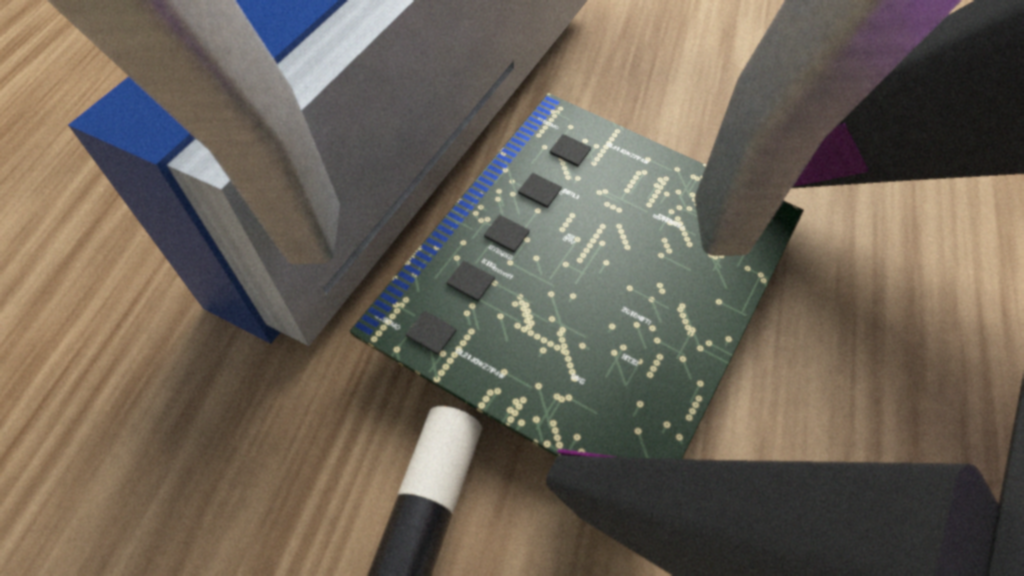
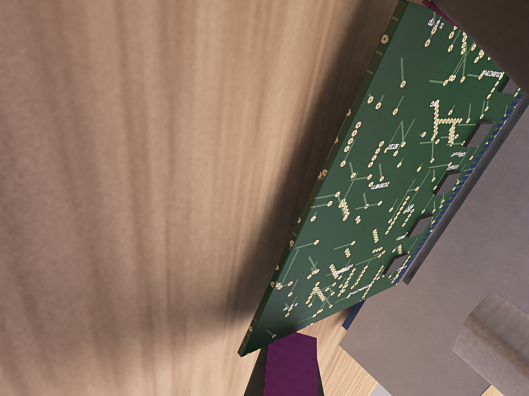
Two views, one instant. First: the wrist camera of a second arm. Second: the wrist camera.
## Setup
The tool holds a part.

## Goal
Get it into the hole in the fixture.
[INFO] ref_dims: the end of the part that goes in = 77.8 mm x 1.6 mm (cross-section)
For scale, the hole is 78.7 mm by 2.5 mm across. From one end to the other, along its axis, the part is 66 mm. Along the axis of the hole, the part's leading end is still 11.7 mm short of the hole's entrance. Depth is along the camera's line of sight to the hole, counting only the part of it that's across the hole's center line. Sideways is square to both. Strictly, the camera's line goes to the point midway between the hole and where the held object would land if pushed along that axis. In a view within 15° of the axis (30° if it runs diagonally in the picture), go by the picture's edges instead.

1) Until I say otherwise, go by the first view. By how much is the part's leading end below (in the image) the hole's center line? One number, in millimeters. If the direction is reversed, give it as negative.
+4.9
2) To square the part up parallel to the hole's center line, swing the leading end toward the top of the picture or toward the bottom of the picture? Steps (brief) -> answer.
Leading end at [459, 200]
50 mm back along its center line: [666, 306]
If it were straight, that would be at [675, 285]
The difference has a component of 23.0 px toward the bottom of the picture
At about 5.01 px/mm, that's 23.0 / 5.01 = 4.6 mm
Its rear end leans asin(4.6 / 50) = 5° that way, so its leading end points toward the top of the picture
=> Down
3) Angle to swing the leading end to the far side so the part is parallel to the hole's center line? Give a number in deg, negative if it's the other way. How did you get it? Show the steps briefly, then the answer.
If it were straight, the part would be seen about 65° from end-on
It's seen about 69° from end-on
Its rear end leans 69 - 65 = 4° to the far side, so its leading end points to the near side
=> +4
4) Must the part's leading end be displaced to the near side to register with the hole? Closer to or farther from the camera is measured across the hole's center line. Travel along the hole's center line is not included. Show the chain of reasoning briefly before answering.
The first view: leading end at [459, 200], hole at [429, 165]
The second view: leading end at [460, 184], hole at [464, 192]
Let g be the gap along the axis, d the offset away from the first view's camera, and s the offset downward in the first view
s ≈ 4.9 mm
In the first view it looks 8.7 mm out along the axis: 0.88 g + 0.47 d - 0.01 s = 8.7
In the second view it looks -0.5 mm out along the axis: 0.38 g + 0.81 d - 0.44 s = -0.5
Solving: g = 11.8 mm, d = -3.5 mm
=> No
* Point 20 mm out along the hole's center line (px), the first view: [506, 194]
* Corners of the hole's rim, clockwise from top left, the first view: [511, 62], [512, 70], [328, 292], [325, 285]
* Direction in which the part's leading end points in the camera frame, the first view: [-0.86, -0.46, 0.24]
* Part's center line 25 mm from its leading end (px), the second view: [415, 194]
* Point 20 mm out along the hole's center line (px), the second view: [438, 207]
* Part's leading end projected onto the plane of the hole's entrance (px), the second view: [474, 176]
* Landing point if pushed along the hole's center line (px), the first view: [415, 182]
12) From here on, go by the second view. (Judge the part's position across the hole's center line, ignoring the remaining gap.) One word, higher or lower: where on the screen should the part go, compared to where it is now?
lower
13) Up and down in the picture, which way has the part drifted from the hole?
Up
